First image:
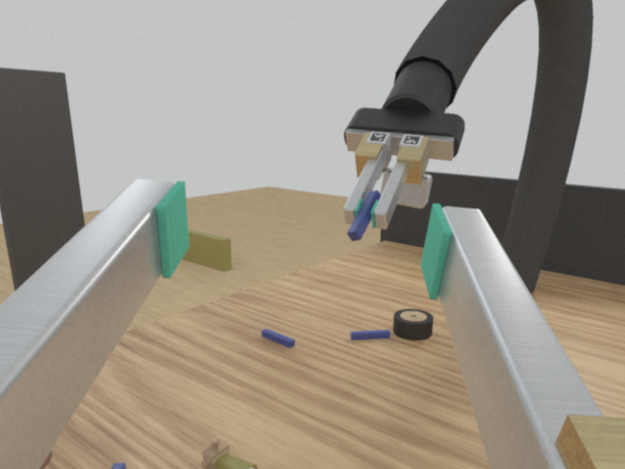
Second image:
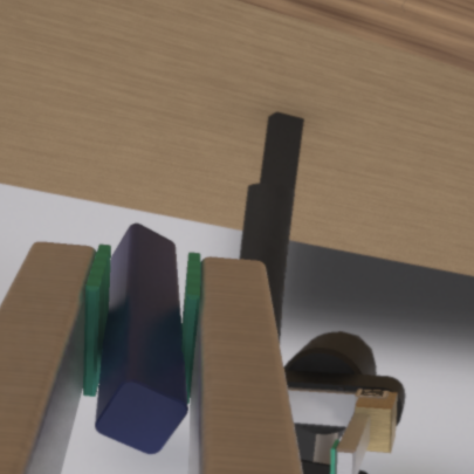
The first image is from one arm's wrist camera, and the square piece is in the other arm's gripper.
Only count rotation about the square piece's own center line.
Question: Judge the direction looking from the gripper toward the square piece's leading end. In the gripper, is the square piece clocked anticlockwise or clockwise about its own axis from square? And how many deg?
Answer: 26 deg clockwise
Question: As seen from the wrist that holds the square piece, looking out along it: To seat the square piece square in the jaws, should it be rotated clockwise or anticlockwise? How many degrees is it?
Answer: 26 deg anticlockwise
